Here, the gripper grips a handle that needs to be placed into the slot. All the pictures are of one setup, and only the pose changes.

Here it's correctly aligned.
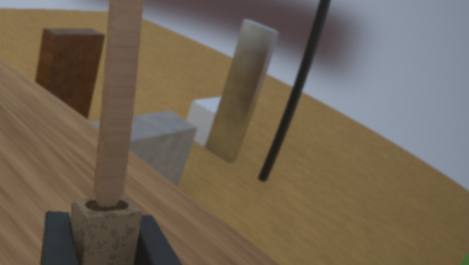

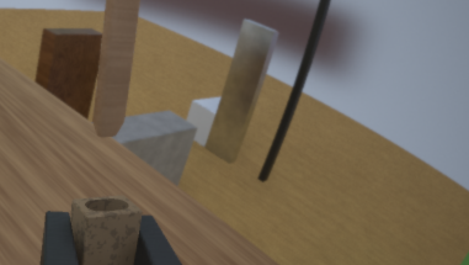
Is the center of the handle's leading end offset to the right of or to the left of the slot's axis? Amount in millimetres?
2.2 mm left

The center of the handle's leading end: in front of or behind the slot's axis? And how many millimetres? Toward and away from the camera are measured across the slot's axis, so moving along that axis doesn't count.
1.1 mm in front

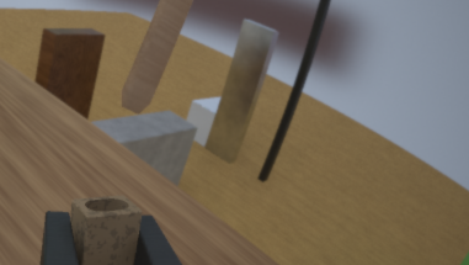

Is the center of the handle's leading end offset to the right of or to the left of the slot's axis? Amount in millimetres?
3.5 mm right

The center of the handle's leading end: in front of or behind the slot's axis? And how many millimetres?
3.5 mm behind

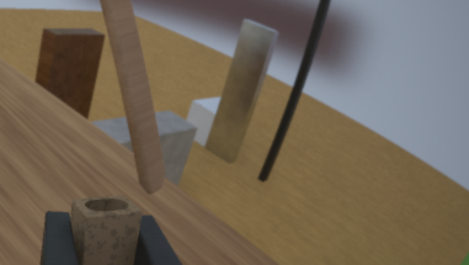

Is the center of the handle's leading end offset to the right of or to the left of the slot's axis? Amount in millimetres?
13.1 mm right

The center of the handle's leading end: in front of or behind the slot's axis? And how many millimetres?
3.5 mm behind

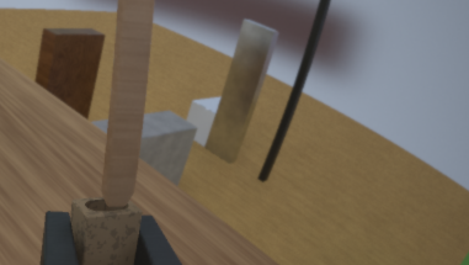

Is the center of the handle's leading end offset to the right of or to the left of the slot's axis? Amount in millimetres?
2.6 mm right

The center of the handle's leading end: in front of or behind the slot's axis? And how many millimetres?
4.8 mm in front

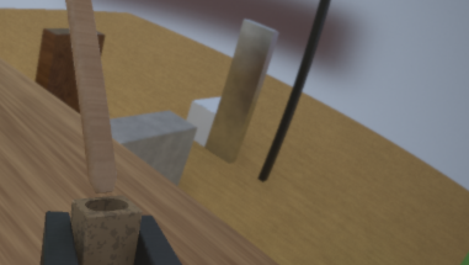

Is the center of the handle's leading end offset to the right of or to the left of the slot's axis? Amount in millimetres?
1.2 mm left

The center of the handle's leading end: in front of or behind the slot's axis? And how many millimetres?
2.3 mm behind

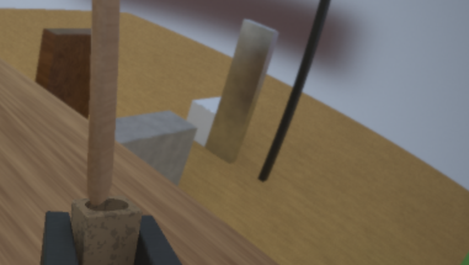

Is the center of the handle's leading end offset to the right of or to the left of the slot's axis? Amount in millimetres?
2.5 mm left

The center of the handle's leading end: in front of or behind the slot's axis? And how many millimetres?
11.0 mm in front

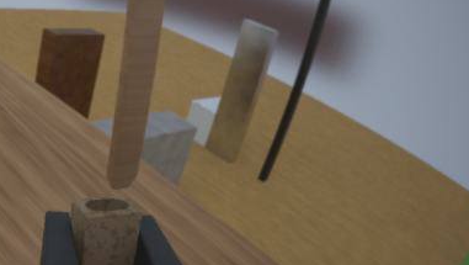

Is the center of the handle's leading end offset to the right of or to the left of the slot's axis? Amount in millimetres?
3.1 mm right

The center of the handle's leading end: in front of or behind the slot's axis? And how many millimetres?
1.7 mm behind
